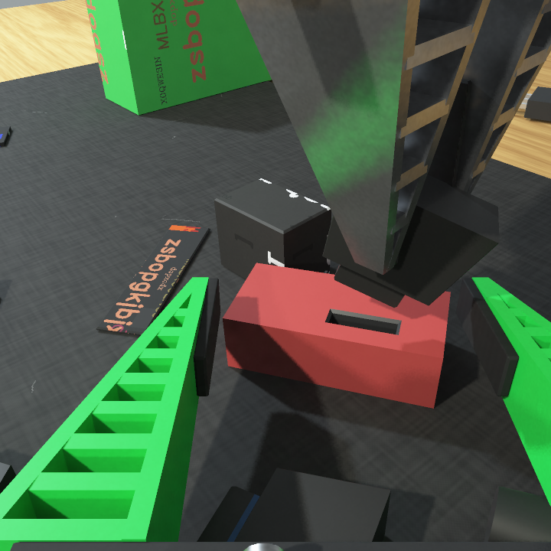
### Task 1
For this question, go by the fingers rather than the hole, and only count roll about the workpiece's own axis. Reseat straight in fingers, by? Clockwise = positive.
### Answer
+25°

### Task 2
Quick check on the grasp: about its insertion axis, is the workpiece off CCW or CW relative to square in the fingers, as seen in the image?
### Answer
CCW

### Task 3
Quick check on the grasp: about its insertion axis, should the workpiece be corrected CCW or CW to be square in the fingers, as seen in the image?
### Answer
CW

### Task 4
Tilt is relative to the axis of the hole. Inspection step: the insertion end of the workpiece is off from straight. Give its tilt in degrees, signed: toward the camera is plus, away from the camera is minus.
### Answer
-3°

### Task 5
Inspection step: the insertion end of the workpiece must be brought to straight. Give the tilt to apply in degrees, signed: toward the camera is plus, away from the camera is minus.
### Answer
3°

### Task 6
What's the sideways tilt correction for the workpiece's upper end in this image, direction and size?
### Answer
Left, 21°

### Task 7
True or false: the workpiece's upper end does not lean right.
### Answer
false
